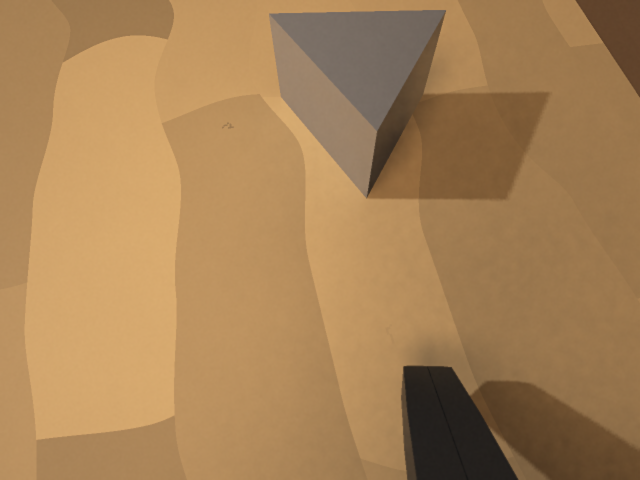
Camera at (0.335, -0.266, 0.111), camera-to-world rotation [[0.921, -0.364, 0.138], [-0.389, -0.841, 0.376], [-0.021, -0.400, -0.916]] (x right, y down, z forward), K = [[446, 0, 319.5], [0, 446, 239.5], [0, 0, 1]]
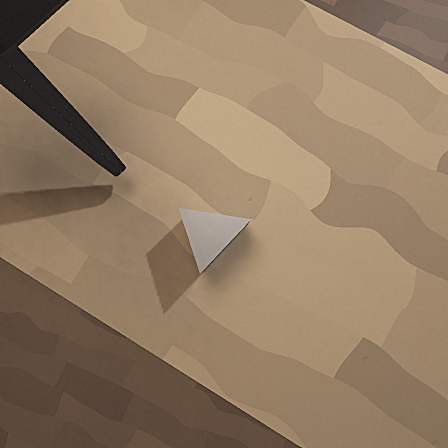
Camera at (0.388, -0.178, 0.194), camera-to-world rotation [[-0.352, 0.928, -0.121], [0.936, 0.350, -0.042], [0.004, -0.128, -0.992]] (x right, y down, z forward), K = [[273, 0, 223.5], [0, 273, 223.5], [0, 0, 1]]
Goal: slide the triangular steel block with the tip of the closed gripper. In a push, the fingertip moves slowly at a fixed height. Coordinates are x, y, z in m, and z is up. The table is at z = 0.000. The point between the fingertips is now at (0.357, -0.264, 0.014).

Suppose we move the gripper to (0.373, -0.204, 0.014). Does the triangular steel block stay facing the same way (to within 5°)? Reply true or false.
true

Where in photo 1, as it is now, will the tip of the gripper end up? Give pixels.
(368, 135)

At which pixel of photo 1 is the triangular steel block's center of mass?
(359, 92)

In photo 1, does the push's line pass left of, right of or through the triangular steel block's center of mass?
Through it

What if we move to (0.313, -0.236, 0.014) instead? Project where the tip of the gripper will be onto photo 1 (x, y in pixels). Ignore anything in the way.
(180, 338)
